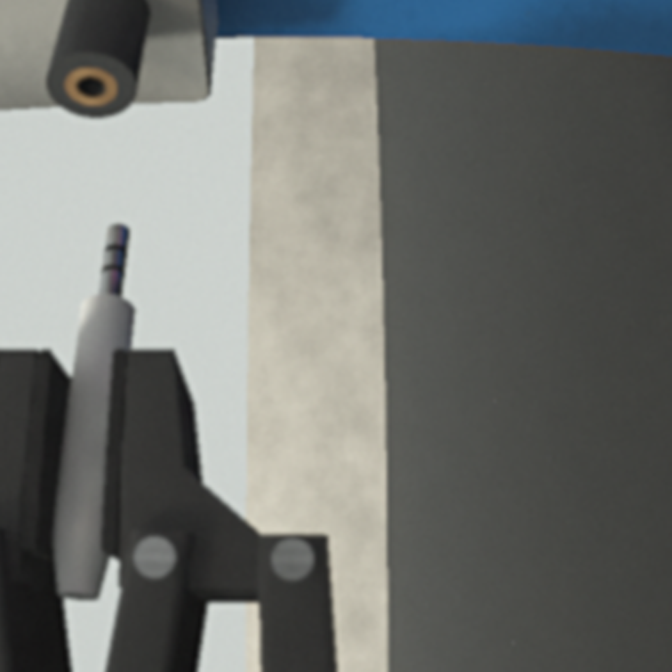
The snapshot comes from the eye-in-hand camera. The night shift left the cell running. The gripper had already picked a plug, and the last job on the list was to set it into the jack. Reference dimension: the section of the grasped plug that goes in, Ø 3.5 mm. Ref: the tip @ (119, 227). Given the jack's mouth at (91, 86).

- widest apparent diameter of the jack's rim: 31 px
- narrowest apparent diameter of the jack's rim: 22 px
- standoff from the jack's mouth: 2.1 mm
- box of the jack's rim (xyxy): [75, 75, 106, 97]
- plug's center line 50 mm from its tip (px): (82, 561)
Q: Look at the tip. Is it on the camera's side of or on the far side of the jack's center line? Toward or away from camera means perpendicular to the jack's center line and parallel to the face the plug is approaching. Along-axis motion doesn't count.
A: far side
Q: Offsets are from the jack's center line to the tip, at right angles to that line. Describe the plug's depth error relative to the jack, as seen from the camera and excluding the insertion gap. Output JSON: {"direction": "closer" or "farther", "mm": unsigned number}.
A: {"direction": "farther", "mm": 26.0}
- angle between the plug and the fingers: 8 degrees
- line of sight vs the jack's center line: 45 degrees
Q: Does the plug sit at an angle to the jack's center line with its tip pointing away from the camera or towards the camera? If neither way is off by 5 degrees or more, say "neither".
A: neither
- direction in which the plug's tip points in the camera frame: [0.00, -0.88, 0.48]
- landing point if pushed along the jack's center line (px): (121, 216)
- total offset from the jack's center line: 26.9 mm
